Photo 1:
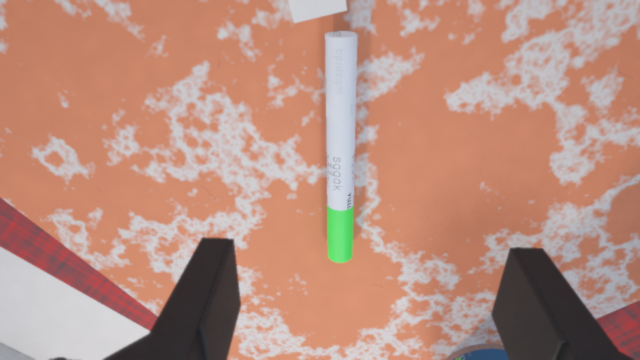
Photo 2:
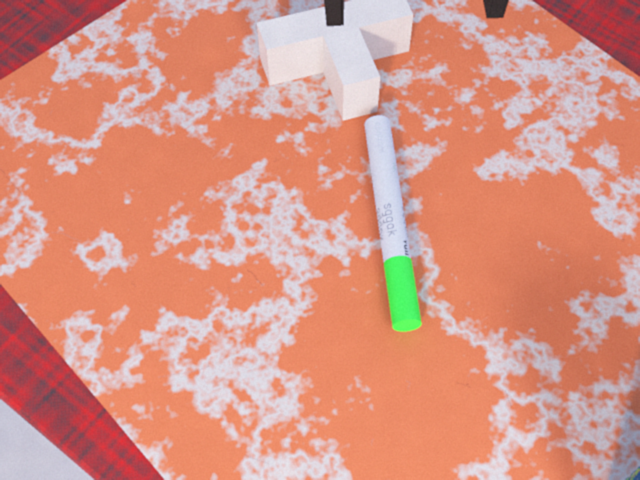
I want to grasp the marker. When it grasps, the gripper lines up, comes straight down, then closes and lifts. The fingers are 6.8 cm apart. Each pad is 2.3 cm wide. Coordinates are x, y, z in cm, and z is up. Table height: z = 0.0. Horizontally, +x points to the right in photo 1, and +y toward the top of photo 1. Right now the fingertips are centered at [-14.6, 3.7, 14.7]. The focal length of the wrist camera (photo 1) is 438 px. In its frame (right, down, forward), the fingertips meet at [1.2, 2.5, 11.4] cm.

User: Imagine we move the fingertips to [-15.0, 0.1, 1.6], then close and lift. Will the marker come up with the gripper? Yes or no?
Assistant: No

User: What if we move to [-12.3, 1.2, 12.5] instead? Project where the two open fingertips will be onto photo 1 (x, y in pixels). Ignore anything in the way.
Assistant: [326, 288] and [533, 295]

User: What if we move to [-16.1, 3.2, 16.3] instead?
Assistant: [162, 333] and [451, 344]

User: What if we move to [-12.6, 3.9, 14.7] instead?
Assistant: [314, 268] and [581, 277]

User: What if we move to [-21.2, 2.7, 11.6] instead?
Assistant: [64, 228] and [263, 234]

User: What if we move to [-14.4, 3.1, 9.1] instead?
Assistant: [272, 182] and [452, 188]

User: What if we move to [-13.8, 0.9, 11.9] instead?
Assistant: [283, 279] and [480, 285]
